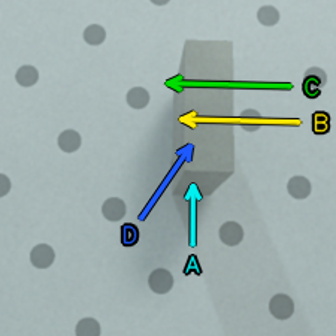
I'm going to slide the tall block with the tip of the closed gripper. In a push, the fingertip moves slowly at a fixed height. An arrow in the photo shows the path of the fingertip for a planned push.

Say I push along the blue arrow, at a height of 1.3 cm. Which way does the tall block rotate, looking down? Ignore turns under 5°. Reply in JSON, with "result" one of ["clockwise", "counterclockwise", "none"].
{"result": "counterclockwise"}
